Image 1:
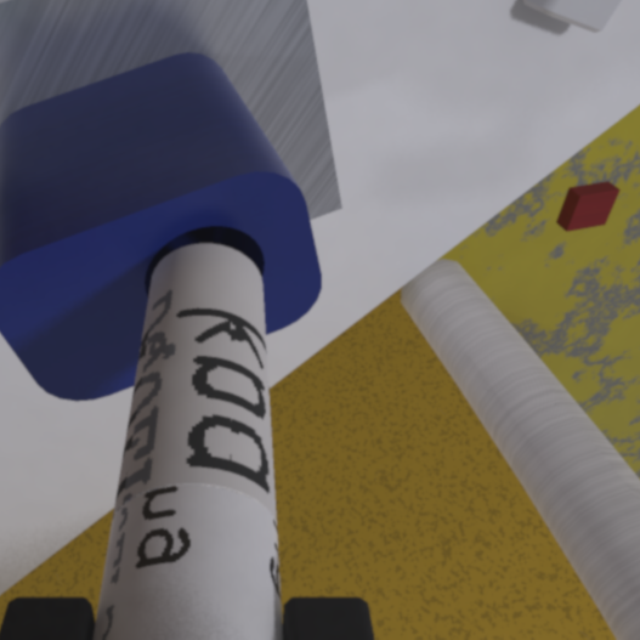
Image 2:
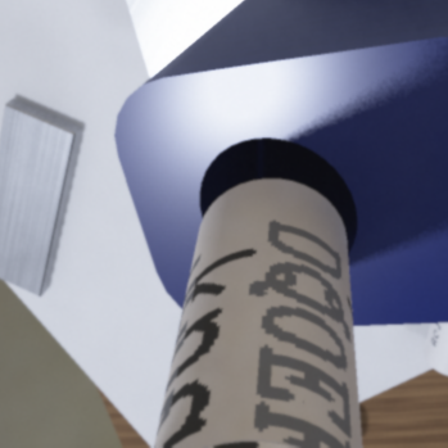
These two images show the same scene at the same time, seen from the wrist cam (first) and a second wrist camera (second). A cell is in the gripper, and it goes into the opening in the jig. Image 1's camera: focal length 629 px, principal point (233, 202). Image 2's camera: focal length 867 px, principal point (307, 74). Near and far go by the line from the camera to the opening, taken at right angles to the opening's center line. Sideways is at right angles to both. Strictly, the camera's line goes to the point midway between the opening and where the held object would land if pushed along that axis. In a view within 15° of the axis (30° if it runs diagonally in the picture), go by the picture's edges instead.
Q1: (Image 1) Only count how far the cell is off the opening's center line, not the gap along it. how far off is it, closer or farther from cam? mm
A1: closer, 1.8 mm
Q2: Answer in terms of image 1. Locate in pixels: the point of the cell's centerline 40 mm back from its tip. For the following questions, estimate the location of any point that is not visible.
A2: (194, 525)
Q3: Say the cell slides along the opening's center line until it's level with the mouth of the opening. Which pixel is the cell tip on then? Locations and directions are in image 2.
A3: (282, 224)
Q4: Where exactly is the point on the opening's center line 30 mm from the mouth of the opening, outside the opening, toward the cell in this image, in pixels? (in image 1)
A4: (257, 420)
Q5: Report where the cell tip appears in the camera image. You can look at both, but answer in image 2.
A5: (272, 242)
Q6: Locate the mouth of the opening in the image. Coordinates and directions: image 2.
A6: (276, 212)
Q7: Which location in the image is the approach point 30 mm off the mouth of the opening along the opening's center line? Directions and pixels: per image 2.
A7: (184, 367)
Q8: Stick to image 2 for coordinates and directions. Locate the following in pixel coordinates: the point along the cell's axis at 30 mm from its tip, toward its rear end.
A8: (260, 426)
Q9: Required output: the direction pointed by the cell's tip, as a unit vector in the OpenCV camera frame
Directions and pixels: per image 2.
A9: [0.00, -0.38, 0.92]
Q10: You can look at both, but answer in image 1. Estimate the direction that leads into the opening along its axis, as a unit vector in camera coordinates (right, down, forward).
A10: [-0.26, -0.55, 0.79]
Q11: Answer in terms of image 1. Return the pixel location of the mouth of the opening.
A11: (205, 275)
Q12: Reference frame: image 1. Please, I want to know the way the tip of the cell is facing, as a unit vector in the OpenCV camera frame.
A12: [0.00, -0.56, 0.83]
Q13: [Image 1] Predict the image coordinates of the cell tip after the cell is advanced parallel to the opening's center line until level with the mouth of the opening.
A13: (201, 269)
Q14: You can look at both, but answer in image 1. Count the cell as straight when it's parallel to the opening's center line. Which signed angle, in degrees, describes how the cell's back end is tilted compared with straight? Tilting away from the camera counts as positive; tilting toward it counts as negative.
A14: -4°
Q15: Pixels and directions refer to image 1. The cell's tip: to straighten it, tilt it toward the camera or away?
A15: Toward, by 4°.
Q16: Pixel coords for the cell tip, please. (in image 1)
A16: (207, 286)
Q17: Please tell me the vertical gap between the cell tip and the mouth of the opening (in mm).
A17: 4.3 mm
